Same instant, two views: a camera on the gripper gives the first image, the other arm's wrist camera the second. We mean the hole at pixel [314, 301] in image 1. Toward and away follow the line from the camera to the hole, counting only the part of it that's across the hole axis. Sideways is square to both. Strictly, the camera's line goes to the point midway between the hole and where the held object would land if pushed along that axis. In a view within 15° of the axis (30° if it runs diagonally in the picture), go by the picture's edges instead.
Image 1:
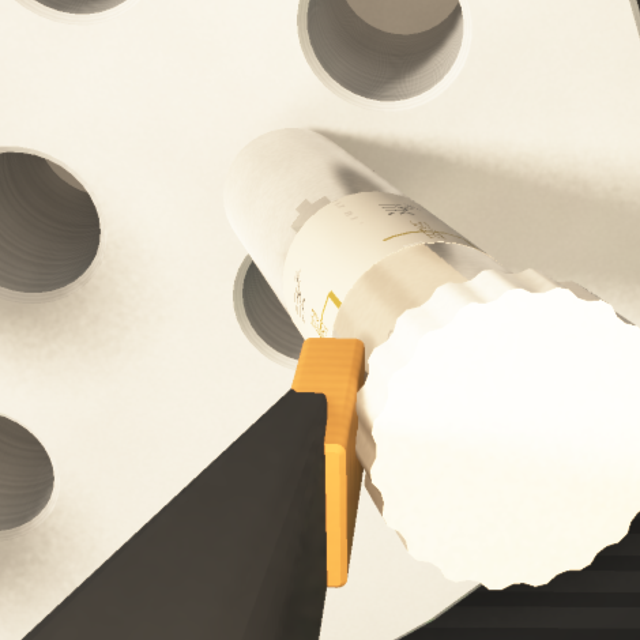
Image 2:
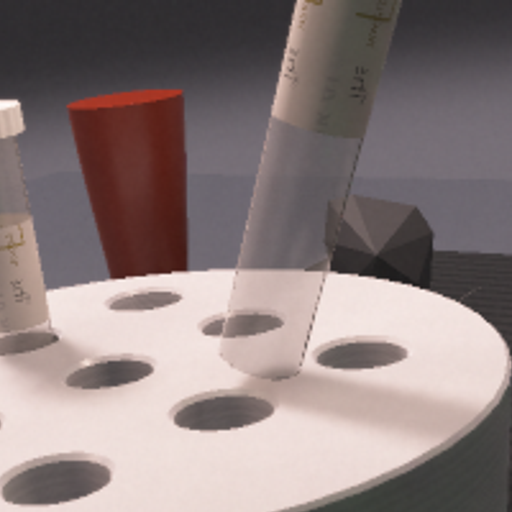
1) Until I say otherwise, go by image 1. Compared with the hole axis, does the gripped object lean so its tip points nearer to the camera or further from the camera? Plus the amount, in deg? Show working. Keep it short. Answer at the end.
Tip at [291, 194]
50 mm back along its center line: [354, 260]
If it were straight, that would be at [245, 312]
The difference has a component of 74.9 px nearer to the camera
At about 6.8 px/mm, that's 74.9 / 6.8 = 11.0 mm
Its rear end leans asin(11.0 / 50) = 13° that way, so its tip points further from the camera
Answer: 13 degrees further
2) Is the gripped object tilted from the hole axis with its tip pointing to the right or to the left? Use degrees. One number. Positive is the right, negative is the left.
-13
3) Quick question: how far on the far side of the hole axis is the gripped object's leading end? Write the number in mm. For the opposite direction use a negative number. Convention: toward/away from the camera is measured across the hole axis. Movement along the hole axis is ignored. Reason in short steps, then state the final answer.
Image 1: tip at [291, 194], hole at [314, 301]
Image 2: tip at [258, 362], hole at [223, 408]
Let g be the gap along the axis, d the offset away from image 1's camera, and s the offset to the right in image 1
s ≈ -9.3 mm
In image 1 it looks -16.4 mm out along the axis: 0.4 g + 0.91 d + 0.04 s = -16.4
In image 2 it looks 10.9 mm out along the axis: 0.93 g - 0.2 d - 0.3 s = 10.9
Solving: g = 4.5 mm, d = -19.6 mm
Answer: -19.6
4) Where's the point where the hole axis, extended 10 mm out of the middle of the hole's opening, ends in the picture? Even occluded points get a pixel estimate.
[308, 324]
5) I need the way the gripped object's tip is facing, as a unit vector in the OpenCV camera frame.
[-0.36, -0.27, 0.89]
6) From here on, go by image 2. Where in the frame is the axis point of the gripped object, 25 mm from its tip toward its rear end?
[281, 271]
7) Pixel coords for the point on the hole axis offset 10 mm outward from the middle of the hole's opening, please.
[218, 370]
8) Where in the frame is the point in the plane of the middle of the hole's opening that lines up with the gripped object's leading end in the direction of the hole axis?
[260, 379]
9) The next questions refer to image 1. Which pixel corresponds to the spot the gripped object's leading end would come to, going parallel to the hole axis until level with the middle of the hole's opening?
[294, 185]
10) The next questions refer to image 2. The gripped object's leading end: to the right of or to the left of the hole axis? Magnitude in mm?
10.4 mm right
